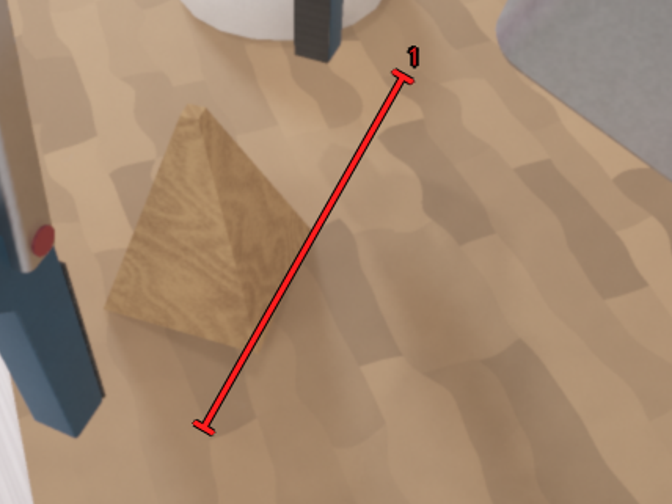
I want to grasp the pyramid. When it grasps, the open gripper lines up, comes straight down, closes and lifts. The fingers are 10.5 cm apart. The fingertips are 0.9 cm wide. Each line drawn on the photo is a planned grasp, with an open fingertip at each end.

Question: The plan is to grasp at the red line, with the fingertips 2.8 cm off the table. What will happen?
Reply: The fingers miss it, and close on air.
